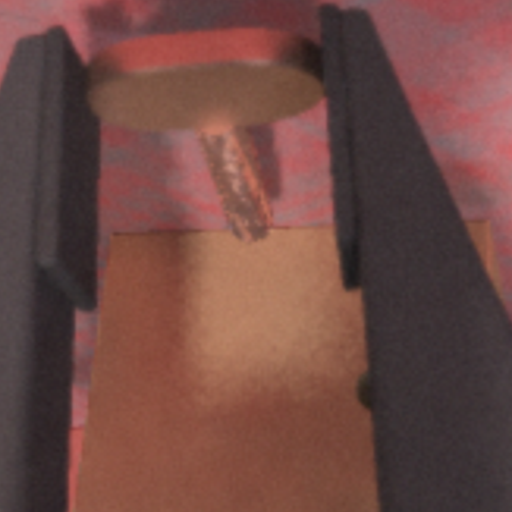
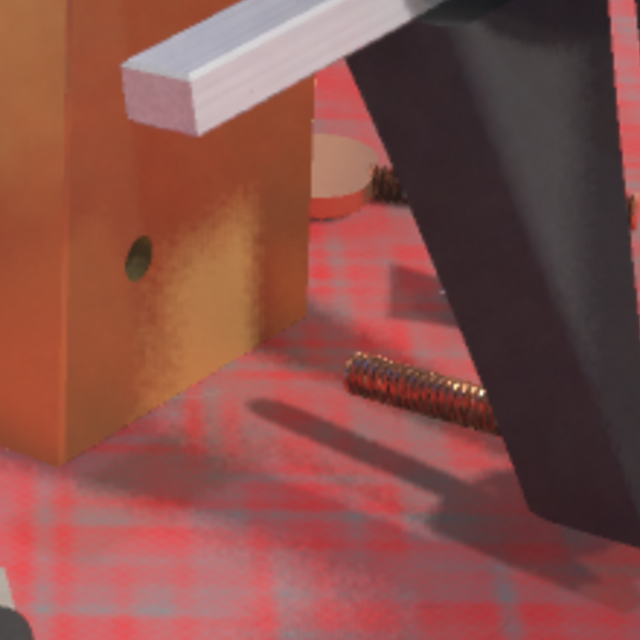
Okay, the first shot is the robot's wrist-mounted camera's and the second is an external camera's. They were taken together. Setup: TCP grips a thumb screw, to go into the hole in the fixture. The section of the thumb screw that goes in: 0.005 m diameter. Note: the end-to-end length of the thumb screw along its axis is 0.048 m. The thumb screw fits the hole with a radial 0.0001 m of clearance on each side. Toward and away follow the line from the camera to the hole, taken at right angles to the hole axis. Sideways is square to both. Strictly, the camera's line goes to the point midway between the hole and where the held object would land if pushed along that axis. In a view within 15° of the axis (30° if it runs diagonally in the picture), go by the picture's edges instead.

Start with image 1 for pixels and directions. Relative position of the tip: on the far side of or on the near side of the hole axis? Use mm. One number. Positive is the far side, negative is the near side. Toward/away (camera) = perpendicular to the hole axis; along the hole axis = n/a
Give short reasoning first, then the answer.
Image 1: tip at (251, 221), hole at (377, 388)
Image 2: tip at (355, 373), hole at (139, 258)
Let g be the gap along the axis, d the offset away from image 1's camera, and s the offset to the right in image 1
s ≈ -4.7 mm
In image 1 it looks 21.0 mm out along the axis: 0.32 g + 0.95 d + 0.04 s = 21.0
In image 2 it looks 26.5 mm out along the axis: 0.85 g + 0.44 d - 0.29 s = 26.5
Solving: g = 21.8 mm, d = 14.9 mm
Final answer: 14.9
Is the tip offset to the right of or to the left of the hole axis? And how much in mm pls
Left, 4.7 mm
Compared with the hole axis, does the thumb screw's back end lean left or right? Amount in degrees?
Right, 3°
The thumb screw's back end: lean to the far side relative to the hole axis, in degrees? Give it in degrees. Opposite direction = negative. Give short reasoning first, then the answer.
If it were straight, the thumb screw would be seen about 26° from end-on
It's seen about 17° from end-on
Its back end leans 26 - 17 = 9° to the near side, so its tip points to the far side
Final answer: -9
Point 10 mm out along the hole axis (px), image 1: (365, 360)
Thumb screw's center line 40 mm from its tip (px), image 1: (207, 84)
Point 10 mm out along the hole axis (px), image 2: (213, 283)
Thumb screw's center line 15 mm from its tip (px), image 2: (462, 403)
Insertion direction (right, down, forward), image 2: [-0.79, -0.18, 0.59]
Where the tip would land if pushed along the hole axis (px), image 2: (194, 318)
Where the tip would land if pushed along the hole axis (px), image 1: (288, 294)
